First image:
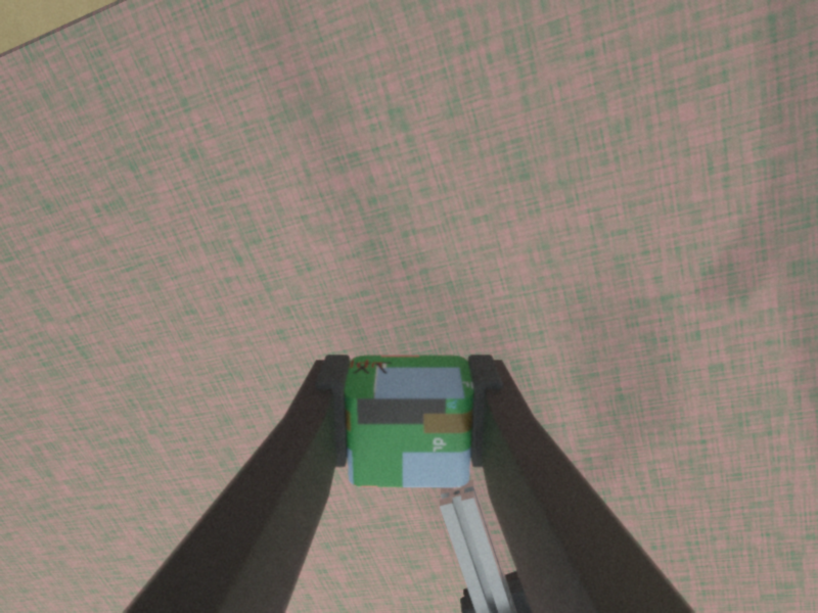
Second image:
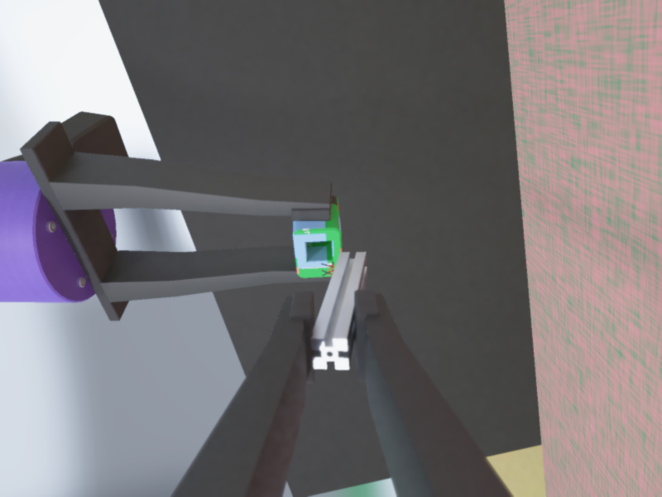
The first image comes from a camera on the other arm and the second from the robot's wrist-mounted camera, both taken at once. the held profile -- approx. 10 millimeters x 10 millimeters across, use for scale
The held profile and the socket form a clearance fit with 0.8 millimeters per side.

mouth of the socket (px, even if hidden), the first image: (416, 460)
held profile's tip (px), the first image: (456, 492)
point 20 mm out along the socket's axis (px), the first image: (415, 522)
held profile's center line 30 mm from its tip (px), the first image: (486, 581)
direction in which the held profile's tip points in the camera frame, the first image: [-0.31, -0.93, -0.18]
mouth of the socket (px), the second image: (319, 251)
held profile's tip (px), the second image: (353, 263)
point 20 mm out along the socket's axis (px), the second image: (320, 284)
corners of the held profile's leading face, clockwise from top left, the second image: (340, 252), (366, 252), (367, 275), (342, 275)
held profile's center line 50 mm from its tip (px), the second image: (334, 335)
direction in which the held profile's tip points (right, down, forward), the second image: [0.16, -0.39, 0.91]
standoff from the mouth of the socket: 21.6 mm
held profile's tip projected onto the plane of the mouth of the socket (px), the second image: (349, 229)
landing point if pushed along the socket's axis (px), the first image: (459, 429)
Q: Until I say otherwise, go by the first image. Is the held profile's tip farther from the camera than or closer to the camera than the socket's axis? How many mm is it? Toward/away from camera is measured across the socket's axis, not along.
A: farther, 14.2 mm
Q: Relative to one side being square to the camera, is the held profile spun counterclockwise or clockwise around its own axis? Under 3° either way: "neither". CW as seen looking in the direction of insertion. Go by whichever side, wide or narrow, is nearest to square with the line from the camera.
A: counterclockwise
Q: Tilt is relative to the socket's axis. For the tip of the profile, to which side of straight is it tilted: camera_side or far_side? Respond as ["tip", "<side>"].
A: ["tip", "far_side"]
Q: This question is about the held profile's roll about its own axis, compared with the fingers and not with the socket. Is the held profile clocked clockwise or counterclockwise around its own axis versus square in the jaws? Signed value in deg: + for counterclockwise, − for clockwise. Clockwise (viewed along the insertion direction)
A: 3.1
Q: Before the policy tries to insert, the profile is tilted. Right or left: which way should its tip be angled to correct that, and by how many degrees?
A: Right, 18.7 degrees
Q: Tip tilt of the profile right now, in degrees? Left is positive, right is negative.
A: +18.7°
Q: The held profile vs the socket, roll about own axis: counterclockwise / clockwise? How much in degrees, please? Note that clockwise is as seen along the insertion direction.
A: counterclockwise, 3.7°
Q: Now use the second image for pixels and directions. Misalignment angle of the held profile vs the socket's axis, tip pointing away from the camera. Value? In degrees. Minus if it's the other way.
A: 18.7
